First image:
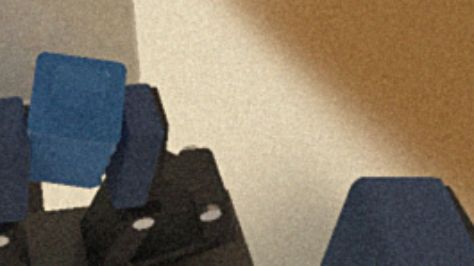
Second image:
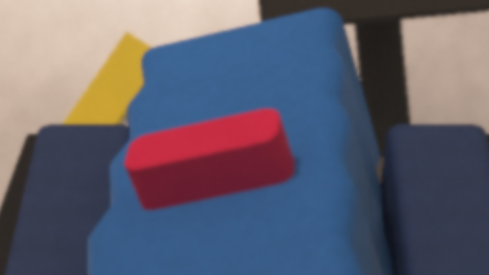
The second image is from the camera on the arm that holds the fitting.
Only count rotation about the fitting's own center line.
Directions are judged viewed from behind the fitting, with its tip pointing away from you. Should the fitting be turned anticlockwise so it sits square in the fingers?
No
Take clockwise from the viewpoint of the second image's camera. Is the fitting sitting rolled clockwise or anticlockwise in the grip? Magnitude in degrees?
16° anticlockwise
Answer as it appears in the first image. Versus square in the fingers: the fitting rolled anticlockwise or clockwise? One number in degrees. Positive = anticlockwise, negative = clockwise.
-16
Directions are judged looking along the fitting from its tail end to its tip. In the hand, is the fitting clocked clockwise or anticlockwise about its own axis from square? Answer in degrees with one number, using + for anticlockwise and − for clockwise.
16
